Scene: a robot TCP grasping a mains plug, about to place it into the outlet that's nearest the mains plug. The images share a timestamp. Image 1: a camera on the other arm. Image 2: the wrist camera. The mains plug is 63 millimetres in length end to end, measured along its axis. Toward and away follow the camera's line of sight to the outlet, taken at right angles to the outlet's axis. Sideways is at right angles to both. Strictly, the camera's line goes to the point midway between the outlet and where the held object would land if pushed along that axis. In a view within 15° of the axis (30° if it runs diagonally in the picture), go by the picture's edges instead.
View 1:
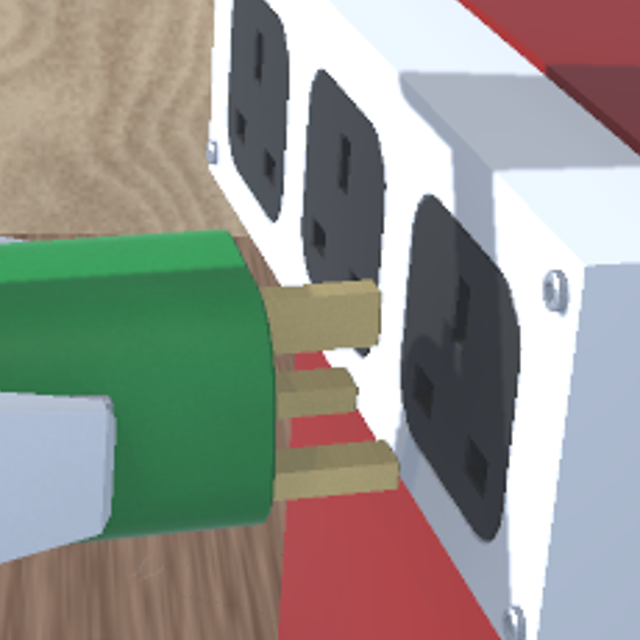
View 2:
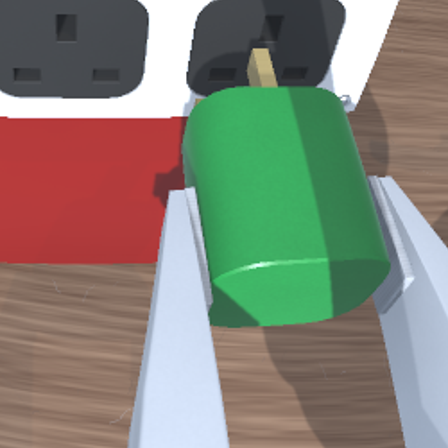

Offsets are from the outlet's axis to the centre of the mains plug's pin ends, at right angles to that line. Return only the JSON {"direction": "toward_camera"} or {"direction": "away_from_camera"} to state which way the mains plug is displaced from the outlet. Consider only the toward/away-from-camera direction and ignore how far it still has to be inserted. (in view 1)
{"direction": "away_from_camera"}

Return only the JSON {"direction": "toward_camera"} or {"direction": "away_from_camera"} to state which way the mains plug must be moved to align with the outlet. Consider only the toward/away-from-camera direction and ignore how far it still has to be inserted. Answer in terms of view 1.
{"direction": "toward_camera"}

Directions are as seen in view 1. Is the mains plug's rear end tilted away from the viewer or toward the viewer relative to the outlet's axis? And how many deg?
Away, 2.8°

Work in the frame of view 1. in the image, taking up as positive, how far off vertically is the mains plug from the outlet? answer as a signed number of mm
+1 mm

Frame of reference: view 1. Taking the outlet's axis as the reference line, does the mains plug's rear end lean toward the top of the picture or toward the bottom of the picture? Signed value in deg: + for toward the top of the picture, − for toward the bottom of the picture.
-0.8

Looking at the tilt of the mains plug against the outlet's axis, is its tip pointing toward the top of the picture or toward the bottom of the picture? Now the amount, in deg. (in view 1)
Up, 0.8°
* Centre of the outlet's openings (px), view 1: (454, 364)
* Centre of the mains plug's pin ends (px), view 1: (376, 363)
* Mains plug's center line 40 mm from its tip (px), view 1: (79, 387)
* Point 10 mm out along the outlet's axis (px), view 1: (383, 369)
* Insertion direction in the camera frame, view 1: [0.96, -0.06, 0.28]
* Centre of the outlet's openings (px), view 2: (266, 50)
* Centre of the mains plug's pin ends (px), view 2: (251, 78)
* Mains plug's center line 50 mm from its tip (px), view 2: (284, 244)
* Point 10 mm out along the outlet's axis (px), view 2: (274, 75)
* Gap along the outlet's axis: 9 mm
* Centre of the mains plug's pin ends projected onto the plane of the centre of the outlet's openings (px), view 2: (244, 55)
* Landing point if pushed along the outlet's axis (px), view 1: (438, 358)

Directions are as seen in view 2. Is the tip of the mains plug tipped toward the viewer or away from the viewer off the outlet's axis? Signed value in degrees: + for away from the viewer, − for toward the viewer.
-0.9

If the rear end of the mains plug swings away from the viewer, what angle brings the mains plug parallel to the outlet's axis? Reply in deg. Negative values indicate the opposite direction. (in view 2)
-0.9
